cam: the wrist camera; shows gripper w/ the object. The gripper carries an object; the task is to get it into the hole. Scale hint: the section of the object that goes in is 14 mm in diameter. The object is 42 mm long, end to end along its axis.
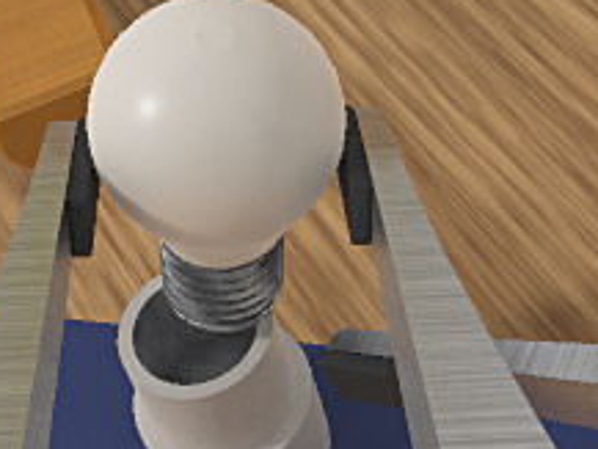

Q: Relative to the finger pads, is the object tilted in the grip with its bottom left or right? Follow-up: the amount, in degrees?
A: 0 degrees
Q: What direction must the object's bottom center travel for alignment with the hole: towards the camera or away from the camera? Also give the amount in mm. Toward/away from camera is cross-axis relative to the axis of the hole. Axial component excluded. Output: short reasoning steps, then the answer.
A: Bottom at (223, 282), hole at (194, 327)
Gap along the axis ≈ 3.5 mm
Pushed straight in, it lands at (229, 299)
Its miss has a component of 13.4 px away from the camera
Scale that way ≈ 7.14 px/mm
Offset = 13.4 / 7.14 = 1.9 mm
Answer: Towards, 1.9 mm
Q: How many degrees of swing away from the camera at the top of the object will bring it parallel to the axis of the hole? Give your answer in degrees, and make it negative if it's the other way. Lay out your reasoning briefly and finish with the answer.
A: Bottom at (223, 282)
30 mm back along its center line: (216, 120)
If it were straight, that would be at (160, 115)
The difference has a component of 21.4 px towards the camera
At about 7.51 px/mm, that's 21.4 / 7.51 = 2.8 mm
Its top leans asin(2.8 / 30) = 5° that way, so its bottom points away from the camera
Answer: 5
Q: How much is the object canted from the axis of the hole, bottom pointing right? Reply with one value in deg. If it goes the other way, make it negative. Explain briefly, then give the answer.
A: Bottom at (223, 282)
30 mm back along its center line: (216, 120)
If it were straight, that would be at (160, 115)
The difference has a component of 50.5 px right
At about 10.16 px/mm, that's 50.5 / 10.16 = 5.0 mm
Its top leans asin(5.0 / 30) = 10° that way, so its bottom points left
Answer: -10
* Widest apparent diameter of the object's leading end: 117 px
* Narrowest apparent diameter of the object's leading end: 99 px
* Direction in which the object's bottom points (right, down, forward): [-0.01, 0.62, 0.78]
